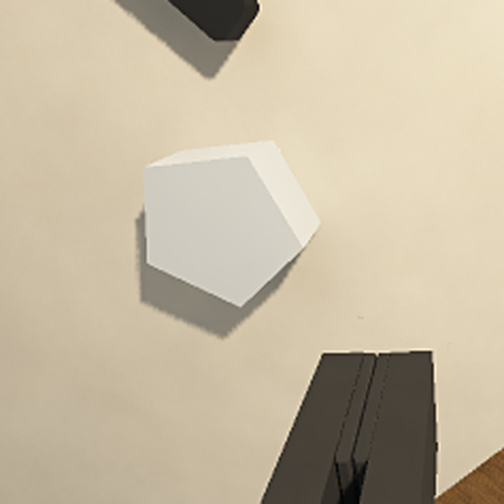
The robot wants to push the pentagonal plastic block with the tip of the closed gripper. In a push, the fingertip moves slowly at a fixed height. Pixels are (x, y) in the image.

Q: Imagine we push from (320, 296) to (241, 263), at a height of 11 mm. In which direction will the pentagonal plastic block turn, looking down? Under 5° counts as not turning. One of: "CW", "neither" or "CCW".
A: CW
